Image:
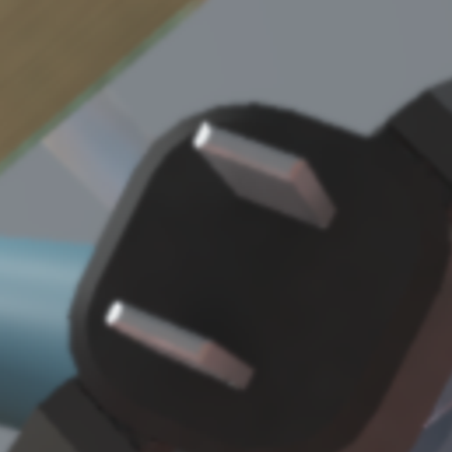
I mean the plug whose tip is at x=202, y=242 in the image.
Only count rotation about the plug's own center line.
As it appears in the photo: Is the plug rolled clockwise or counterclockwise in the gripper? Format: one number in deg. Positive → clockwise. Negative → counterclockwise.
-23.8
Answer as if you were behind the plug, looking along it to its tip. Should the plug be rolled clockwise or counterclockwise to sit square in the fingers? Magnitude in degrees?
Counterclockwise, 23.8°
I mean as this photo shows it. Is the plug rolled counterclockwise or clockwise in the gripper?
Counterclockwise
